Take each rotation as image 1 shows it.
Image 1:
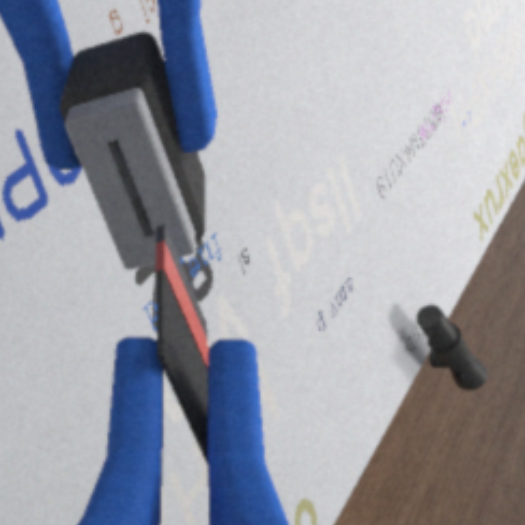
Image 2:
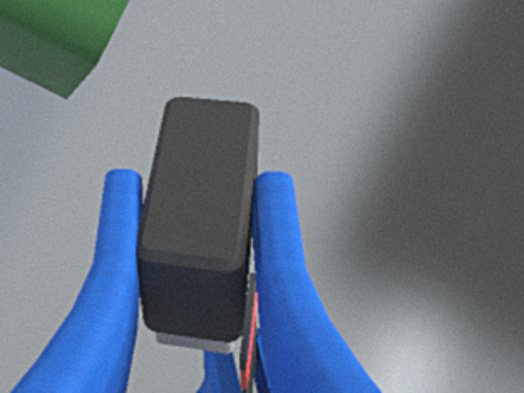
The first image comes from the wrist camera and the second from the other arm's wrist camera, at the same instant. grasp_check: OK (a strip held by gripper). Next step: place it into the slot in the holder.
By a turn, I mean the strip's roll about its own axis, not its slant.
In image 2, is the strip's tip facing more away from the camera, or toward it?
Toward
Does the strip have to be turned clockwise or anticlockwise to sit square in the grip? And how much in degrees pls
20° clockwise
